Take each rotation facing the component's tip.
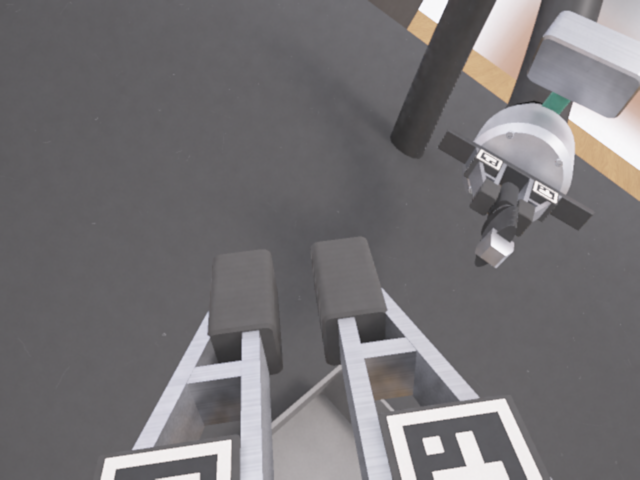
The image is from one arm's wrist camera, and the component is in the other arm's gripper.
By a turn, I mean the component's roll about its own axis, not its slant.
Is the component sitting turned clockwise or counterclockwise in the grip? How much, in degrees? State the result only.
5.6 degrees clockwise
